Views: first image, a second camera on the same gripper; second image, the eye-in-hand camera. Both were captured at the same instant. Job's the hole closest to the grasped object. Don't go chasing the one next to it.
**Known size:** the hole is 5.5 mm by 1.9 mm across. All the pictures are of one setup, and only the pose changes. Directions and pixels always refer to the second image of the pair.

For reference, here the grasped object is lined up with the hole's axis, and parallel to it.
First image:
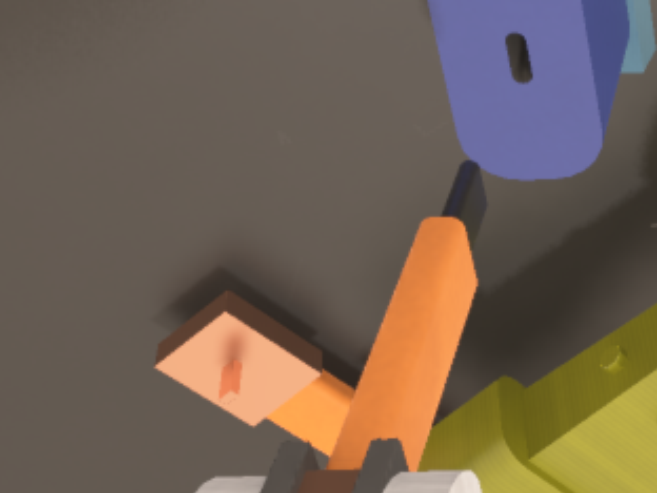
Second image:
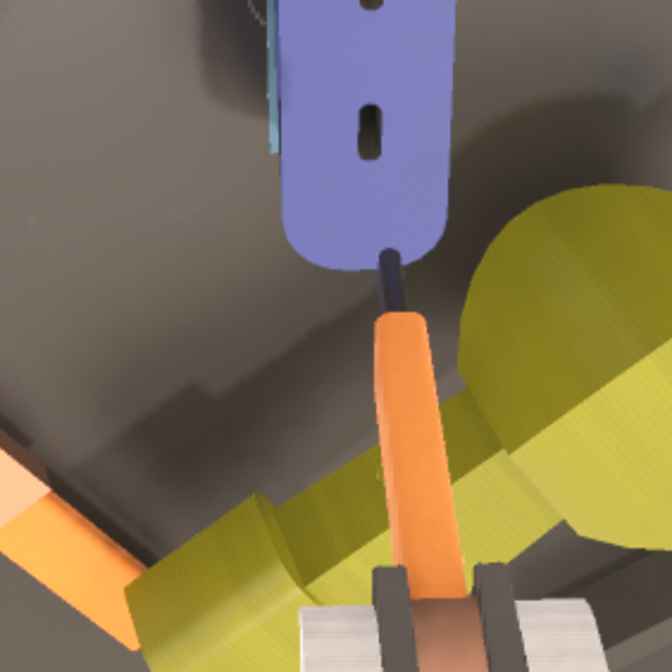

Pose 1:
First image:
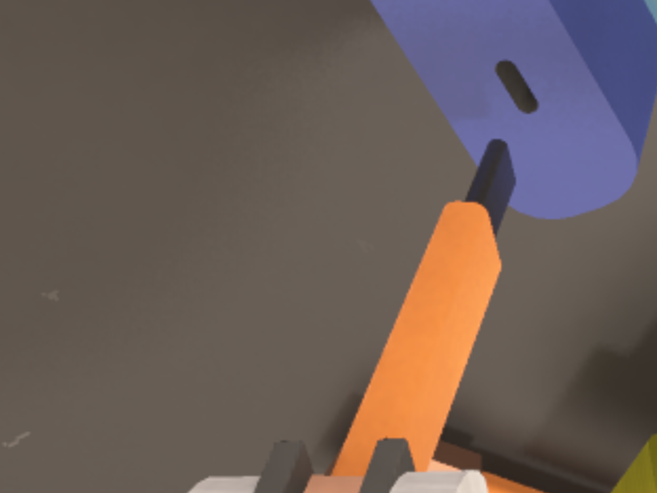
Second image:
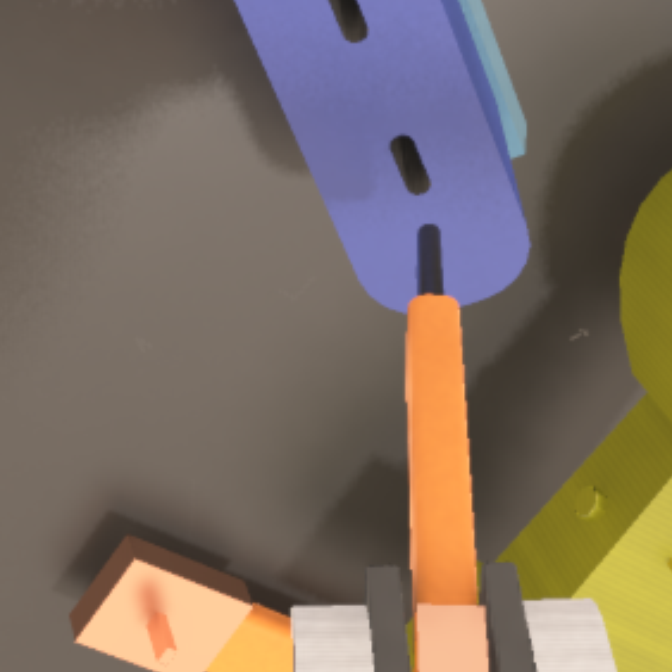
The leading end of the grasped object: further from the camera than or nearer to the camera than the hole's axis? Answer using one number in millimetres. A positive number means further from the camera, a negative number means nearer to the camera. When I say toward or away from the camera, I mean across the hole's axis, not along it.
1
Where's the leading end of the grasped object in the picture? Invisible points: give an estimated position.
(428, 250)
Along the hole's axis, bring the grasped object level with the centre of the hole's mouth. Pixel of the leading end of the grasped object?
(417, 181)
